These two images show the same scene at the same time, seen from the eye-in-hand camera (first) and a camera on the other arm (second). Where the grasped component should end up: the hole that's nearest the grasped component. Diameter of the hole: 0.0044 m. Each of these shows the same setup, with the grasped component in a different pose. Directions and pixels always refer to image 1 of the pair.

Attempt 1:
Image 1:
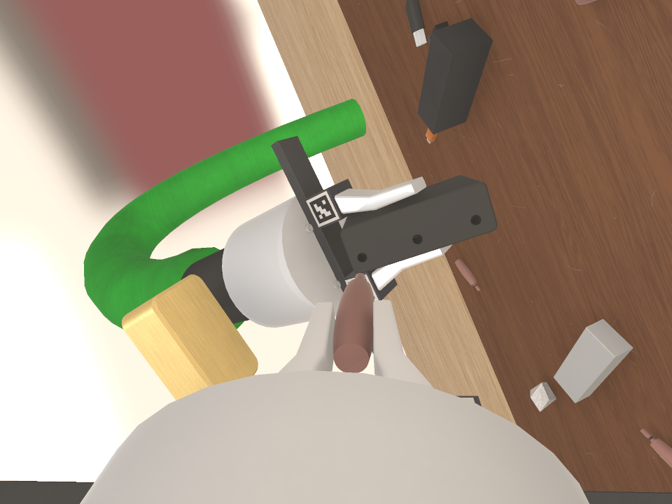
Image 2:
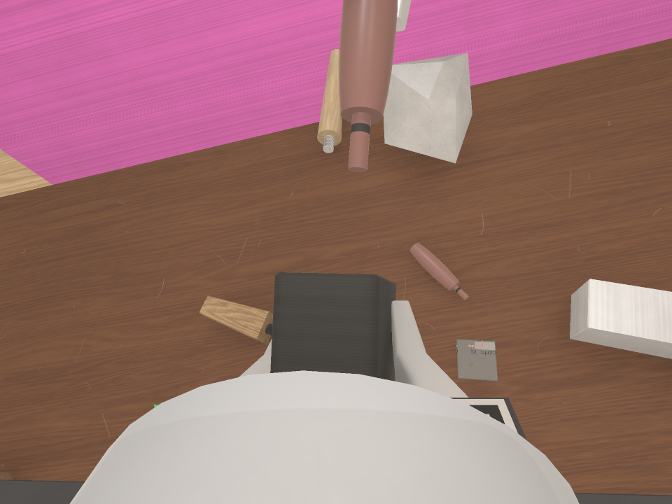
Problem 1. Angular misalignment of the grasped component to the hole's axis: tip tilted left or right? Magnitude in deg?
0 degrees
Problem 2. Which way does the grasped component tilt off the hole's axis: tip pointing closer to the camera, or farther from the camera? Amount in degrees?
closer, 3 degrees
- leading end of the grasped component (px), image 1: [360, 277]

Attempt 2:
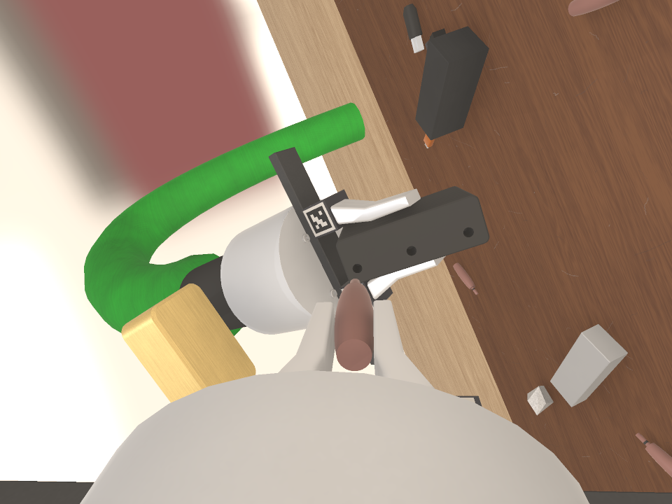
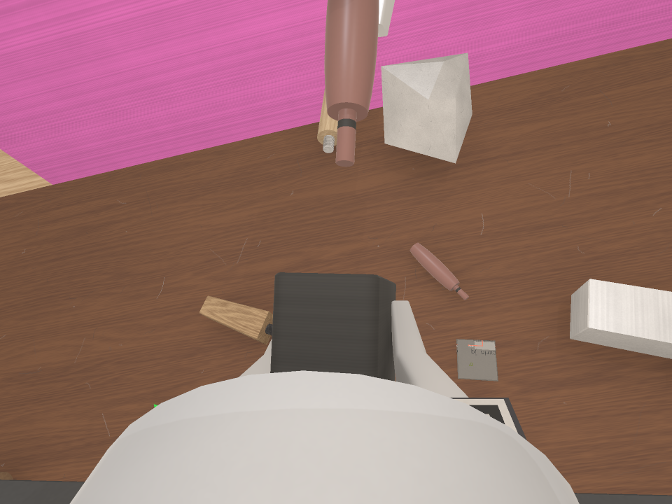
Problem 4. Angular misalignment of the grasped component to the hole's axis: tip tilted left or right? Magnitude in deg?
left, 3 degrees
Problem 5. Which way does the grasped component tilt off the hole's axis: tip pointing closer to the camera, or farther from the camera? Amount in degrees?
0 degrees
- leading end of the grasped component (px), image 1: [355, 283]

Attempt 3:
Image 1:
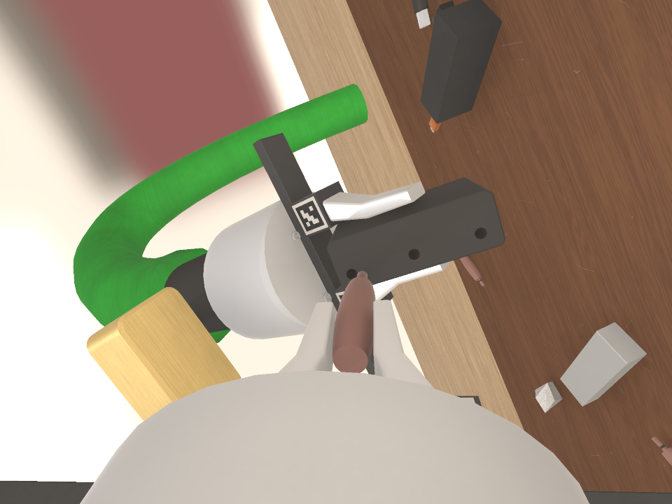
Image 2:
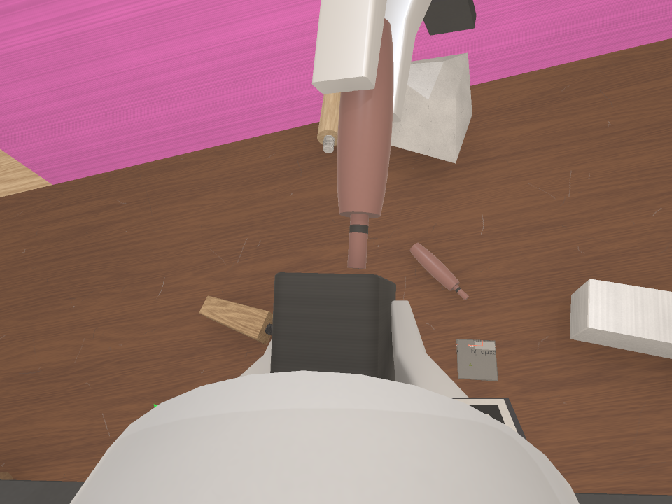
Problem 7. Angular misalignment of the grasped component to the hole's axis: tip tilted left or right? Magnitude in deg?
0 degrees
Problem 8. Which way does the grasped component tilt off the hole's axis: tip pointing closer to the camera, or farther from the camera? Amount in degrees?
closer, 3 degrees
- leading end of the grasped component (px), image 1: [362, 275]

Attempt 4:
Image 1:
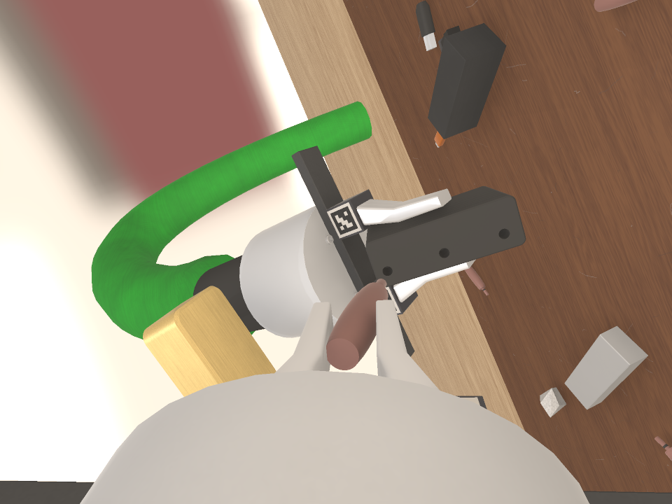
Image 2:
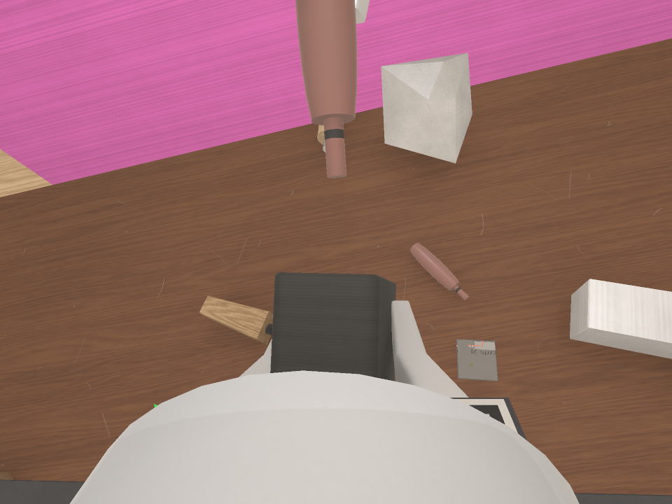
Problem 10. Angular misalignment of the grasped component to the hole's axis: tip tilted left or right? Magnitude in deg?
right, 11 degrees
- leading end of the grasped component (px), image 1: [381, 283]

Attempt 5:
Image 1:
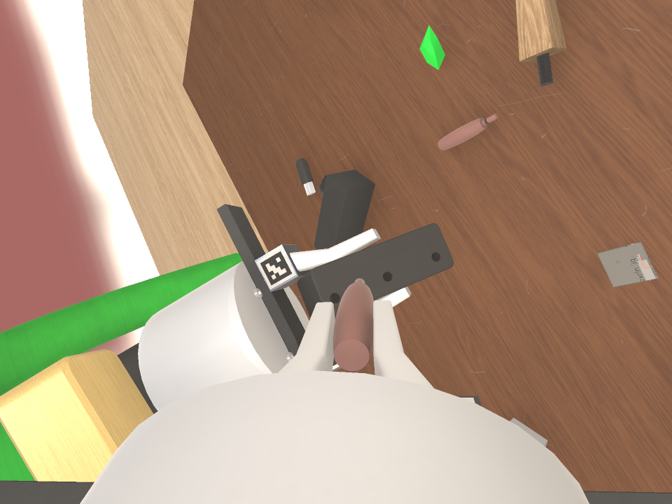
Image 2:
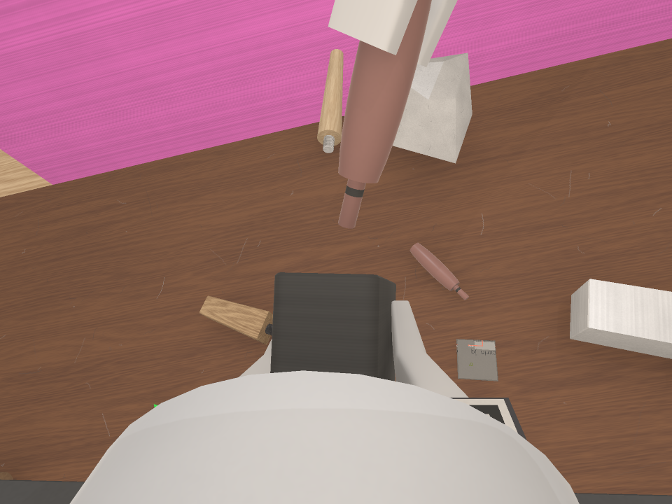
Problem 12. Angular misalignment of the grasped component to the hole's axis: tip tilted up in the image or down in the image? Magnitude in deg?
up, 18 degrees
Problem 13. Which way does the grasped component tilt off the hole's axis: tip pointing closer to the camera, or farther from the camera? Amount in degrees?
farther, 27 degrees
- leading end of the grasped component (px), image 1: [359, 283]

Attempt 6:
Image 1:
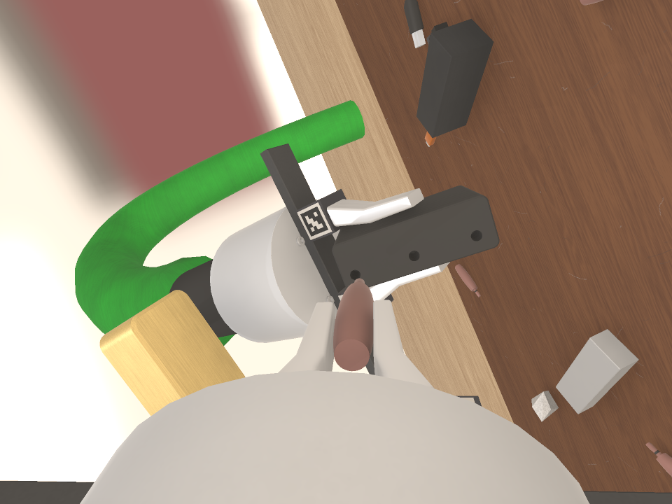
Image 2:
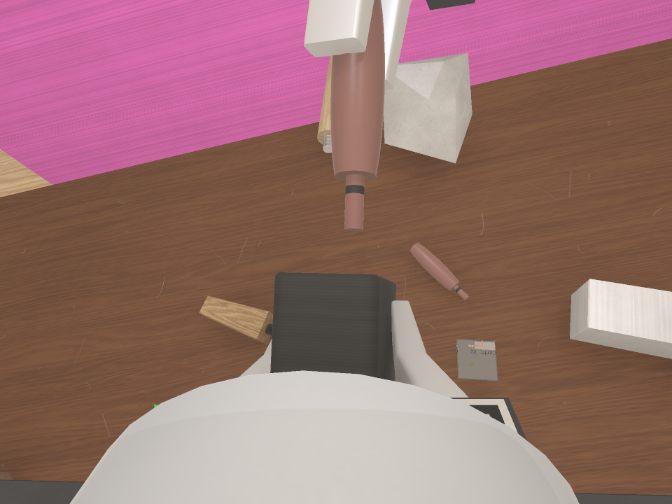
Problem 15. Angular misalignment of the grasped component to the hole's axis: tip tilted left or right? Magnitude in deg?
0 degrees
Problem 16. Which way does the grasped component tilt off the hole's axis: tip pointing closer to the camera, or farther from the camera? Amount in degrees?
0 degrees
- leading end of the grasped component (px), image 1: [359, 283]
